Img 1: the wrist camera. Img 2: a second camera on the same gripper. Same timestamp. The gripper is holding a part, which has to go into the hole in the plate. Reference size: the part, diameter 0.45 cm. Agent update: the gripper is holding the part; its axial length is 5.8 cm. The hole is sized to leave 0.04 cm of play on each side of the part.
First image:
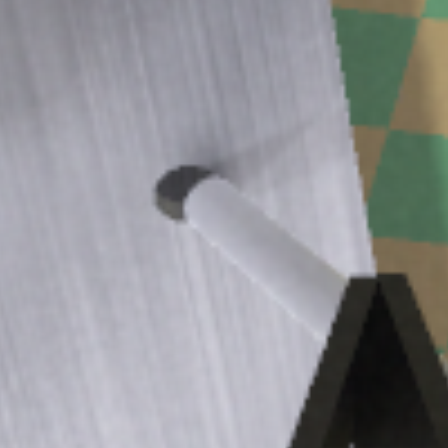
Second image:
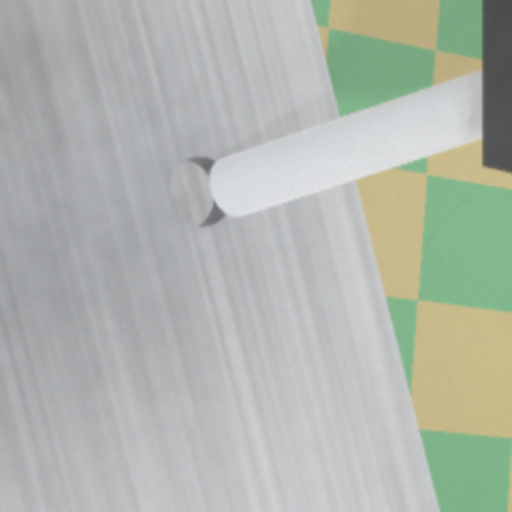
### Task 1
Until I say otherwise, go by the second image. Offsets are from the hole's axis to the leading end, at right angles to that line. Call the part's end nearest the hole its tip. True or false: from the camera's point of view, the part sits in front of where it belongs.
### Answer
False
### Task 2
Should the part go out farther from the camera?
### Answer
No
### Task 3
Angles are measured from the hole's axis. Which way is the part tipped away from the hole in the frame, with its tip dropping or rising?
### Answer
dropping
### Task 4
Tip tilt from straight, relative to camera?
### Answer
19° toward the camera.
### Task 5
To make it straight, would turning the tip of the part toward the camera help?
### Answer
No
